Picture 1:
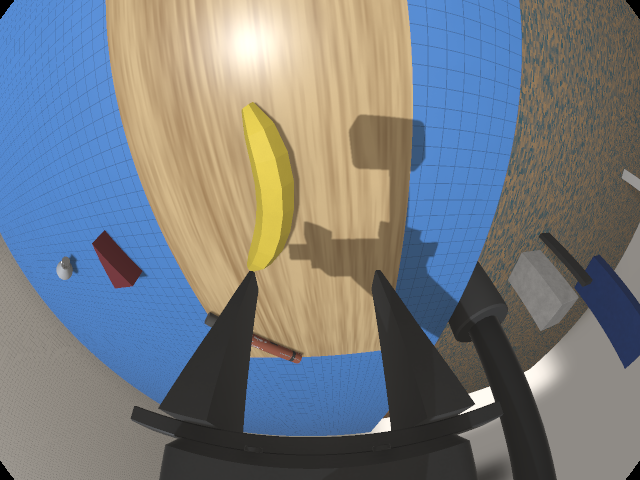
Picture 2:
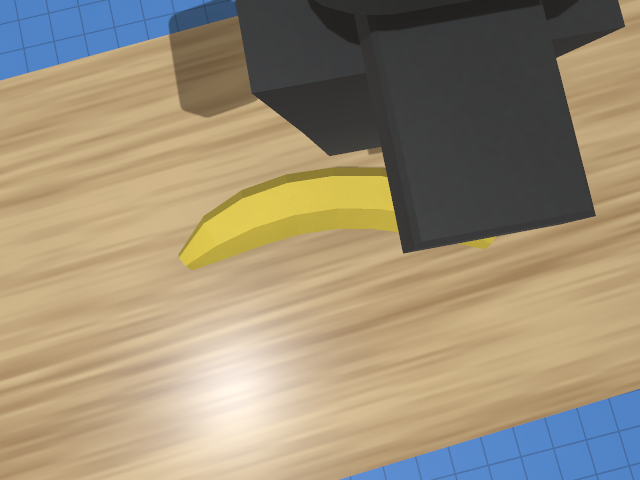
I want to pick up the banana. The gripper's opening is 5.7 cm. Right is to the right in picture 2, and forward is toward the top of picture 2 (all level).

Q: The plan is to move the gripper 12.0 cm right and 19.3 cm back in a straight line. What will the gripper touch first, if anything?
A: Nothing
